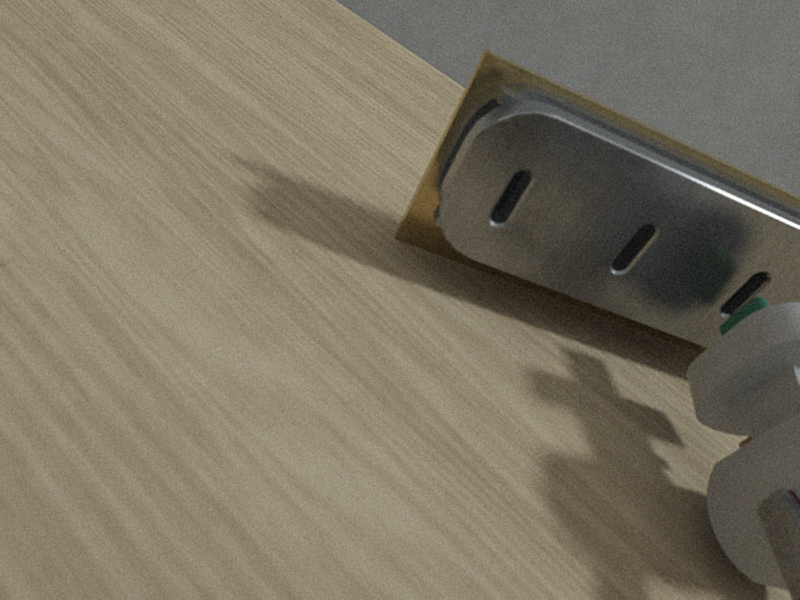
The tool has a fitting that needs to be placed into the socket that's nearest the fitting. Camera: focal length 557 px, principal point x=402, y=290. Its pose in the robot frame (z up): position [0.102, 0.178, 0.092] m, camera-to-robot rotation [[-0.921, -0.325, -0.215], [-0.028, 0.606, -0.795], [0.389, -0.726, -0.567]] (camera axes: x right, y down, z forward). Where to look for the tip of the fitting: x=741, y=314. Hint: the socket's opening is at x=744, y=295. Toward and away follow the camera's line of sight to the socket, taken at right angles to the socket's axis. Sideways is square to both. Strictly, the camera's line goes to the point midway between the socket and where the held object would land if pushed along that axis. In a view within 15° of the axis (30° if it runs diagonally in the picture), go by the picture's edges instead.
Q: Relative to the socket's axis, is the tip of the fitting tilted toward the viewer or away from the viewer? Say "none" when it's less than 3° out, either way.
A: none
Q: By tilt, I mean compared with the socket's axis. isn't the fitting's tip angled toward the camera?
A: yes
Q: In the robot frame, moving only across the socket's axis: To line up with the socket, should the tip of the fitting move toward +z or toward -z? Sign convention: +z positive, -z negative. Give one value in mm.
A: 2.9
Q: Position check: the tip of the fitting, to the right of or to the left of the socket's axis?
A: left
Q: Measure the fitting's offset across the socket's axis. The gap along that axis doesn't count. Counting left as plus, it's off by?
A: 3.6 mm
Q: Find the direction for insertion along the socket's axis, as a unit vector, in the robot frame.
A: [0.00, -1.00, 0.00]
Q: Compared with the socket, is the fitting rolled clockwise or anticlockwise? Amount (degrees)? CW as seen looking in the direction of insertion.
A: anticlockwise, 3.2°
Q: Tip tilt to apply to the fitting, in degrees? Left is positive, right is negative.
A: +7.7°
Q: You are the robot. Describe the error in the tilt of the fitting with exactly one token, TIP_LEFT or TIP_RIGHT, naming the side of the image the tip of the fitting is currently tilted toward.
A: TIP_RIGHT
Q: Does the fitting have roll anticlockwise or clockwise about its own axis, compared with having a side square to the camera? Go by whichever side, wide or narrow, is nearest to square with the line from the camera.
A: anticlockwise
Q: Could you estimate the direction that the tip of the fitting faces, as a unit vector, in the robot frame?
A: [-0.03, -0.99, 0.13]
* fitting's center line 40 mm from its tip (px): x=798, y=437
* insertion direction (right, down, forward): [0.03, -0.61, 0.79]
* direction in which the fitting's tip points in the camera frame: [0.11, -0.69, 0.72]
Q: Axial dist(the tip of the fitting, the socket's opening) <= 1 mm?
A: no
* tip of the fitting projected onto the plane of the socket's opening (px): x=731, y=299
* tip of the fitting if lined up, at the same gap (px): x=755, y=309
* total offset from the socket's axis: 3.7 mm
